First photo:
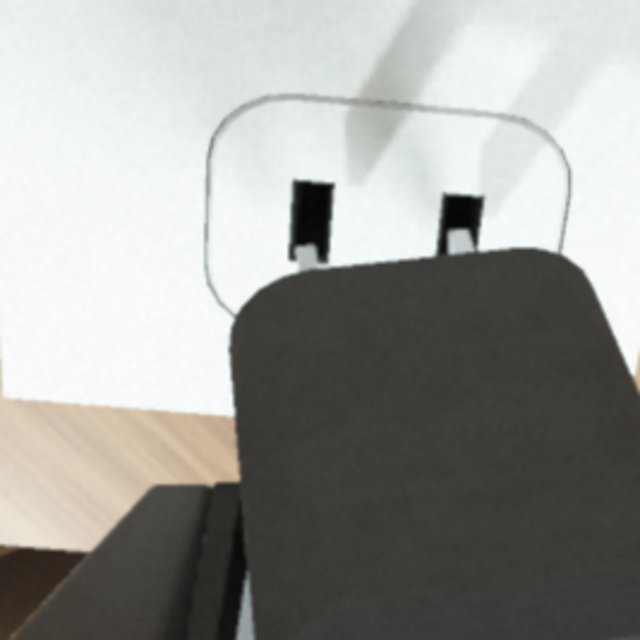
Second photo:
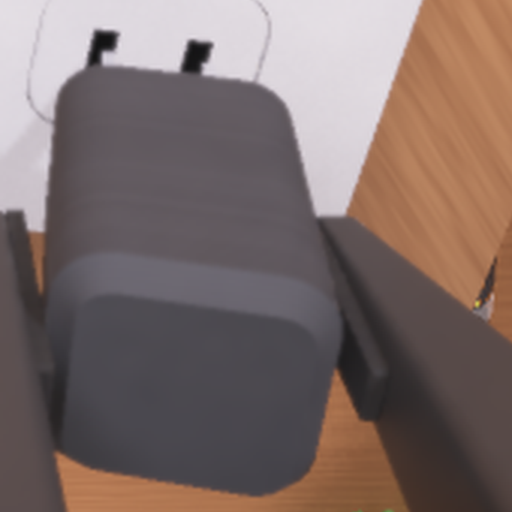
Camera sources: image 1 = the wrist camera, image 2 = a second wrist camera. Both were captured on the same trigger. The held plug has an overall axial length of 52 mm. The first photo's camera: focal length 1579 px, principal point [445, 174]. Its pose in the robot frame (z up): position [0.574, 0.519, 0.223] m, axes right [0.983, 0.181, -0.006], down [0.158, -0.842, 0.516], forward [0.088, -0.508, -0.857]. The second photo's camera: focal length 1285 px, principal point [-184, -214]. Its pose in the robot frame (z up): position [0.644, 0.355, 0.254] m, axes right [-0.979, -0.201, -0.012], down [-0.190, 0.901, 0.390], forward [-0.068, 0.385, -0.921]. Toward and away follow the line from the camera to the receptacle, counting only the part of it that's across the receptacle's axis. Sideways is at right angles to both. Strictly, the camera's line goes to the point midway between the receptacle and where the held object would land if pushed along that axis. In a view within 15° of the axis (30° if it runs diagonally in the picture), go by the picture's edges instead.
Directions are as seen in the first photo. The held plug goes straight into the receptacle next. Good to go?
Not yet. Tilt the held plug's tail end 10.2° left, pivoting on its tip. Turn it 6.4° clockwise, as seen from its tail end. Move the held plug 0.8 mm toward the camera. Then push it straight in.
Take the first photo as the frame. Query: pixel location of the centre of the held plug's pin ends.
[382, 267]
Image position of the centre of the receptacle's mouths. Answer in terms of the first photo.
[384, 229]
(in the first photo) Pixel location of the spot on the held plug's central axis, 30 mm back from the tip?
[443, 518]
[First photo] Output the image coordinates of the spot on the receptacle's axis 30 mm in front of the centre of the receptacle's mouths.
[368, 464]
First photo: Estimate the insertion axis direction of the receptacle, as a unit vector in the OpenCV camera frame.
[0.01, -0.52, 0.86]
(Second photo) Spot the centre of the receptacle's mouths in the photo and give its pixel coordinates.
[147, 61]
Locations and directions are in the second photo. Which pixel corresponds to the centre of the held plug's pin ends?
[156, 77]
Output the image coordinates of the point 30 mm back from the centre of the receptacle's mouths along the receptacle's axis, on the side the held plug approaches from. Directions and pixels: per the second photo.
[207, 218]
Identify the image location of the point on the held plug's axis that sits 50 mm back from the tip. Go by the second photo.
[183, 380]
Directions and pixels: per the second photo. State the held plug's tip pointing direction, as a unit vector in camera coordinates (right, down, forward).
[0.19, -0.37, 0.91]
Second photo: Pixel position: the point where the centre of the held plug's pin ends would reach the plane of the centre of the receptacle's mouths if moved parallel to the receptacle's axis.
[148, 56]
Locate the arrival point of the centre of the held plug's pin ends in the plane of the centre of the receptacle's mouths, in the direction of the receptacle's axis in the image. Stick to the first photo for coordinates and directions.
[385, 236]
